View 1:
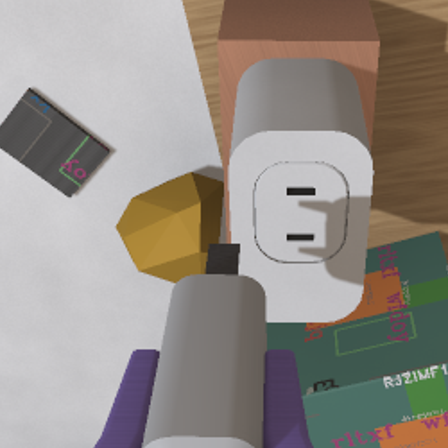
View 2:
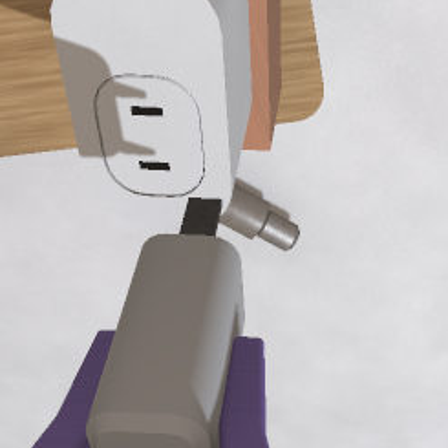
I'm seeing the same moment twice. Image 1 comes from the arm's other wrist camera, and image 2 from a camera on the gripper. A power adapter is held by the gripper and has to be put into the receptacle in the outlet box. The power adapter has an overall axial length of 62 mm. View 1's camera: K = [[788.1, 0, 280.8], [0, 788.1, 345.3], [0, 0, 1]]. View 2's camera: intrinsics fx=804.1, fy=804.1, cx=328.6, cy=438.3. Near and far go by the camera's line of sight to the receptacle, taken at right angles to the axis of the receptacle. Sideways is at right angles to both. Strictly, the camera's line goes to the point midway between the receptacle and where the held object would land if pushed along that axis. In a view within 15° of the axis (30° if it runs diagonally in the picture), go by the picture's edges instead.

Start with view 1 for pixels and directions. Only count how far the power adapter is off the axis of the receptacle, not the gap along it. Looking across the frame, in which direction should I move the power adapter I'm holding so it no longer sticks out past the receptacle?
To the right.
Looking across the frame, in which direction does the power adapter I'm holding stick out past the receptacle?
To the left.
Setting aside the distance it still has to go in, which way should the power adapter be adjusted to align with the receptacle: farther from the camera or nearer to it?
Farther
